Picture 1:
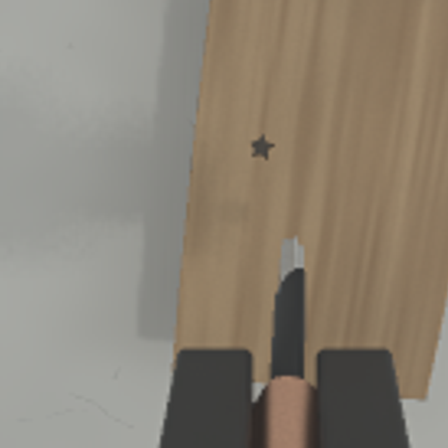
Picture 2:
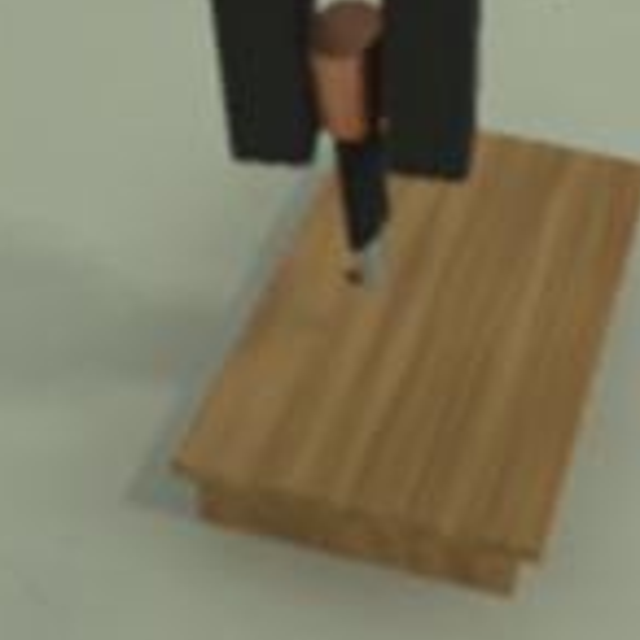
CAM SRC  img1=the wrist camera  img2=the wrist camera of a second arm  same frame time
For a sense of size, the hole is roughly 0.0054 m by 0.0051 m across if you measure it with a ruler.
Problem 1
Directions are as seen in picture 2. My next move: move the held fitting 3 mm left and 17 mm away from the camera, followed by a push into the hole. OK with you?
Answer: Not yet. Swing the held fitting's back end 5 degrees right and 18 degrees away from the camera, pivoting on its tip. Twist it 17 degrees counterclockwise, as seen from its back end. Then make that move, and slide it straight in.
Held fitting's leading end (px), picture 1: (291, 245)
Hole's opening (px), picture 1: (261, 147)
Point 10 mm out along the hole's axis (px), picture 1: (261, 154)
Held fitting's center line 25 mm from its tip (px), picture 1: (288, 329)
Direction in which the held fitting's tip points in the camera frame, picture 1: [0.03, -0.63, 0.77]
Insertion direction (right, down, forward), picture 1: [-0.03, -0.36, 0.93]
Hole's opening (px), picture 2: (355, 276)
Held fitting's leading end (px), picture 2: (375, 279)
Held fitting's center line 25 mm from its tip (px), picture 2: (363, 184)
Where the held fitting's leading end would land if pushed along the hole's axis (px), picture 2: (372, 344)
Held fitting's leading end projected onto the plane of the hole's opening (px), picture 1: (289, 228)
